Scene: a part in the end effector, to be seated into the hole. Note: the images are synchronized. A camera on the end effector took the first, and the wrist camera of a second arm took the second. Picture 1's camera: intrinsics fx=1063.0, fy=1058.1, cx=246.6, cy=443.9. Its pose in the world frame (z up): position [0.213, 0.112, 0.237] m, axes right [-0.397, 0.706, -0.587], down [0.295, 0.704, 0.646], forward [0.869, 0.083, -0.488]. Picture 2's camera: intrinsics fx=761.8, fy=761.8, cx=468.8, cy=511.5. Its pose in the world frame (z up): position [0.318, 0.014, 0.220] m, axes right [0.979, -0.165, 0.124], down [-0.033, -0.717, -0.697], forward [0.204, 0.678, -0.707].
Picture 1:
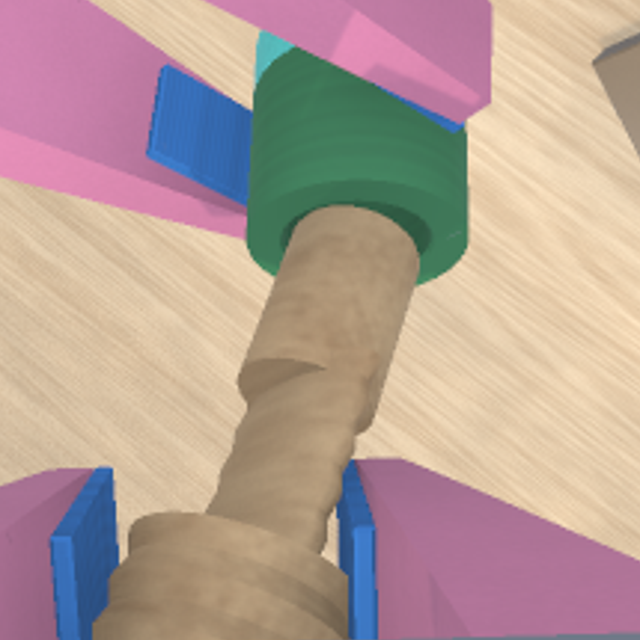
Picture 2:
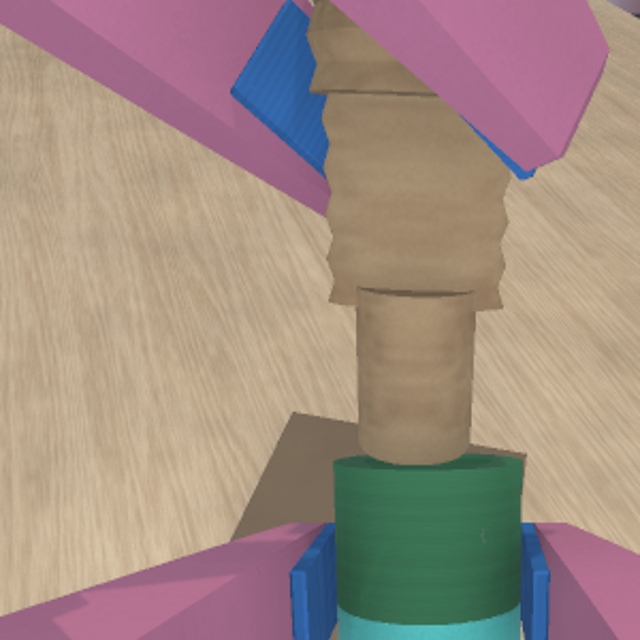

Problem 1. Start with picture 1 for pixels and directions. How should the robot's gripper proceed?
Swing the part's back end 14 degrees right and 9 degrees to the far side, pivoting on its tip. Move the part 3 mm to the far side. Then guide it straight in.
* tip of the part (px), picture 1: (356, 249)
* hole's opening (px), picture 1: (356, 243)
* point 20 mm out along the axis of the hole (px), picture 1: (354, 361)
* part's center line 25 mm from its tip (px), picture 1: (310, 384)
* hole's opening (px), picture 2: (428, 460)
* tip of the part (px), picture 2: (414, 445)
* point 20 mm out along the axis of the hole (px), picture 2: (427, 348)
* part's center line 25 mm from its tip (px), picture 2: (416, 302)
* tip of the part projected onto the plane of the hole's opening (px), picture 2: (414, 461)
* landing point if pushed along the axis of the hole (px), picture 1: (357, 232)
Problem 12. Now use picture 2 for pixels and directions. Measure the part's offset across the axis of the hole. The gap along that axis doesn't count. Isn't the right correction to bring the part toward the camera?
No
